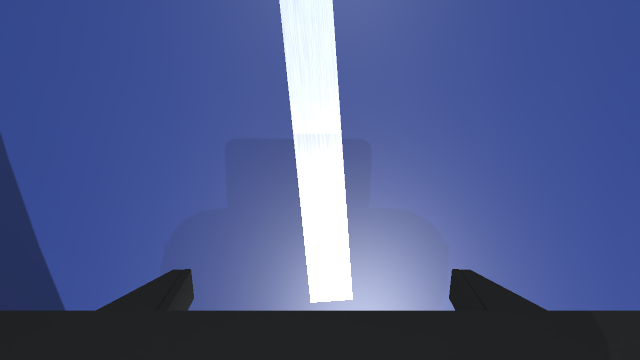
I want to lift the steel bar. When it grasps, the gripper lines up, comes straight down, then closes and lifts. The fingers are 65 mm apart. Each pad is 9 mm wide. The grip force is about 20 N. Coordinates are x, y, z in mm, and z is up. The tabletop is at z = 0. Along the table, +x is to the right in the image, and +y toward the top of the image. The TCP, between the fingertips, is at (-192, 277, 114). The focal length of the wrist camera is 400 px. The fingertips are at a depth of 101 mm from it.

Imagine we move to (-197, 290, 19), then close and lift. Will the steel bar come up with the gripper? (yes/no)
yes

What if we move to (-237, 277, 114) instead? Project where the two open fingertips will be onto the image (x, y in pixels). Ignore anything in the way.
(17, 283) and (273, 283)

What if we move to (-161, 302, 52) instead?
(317, 139) and (486, 138)
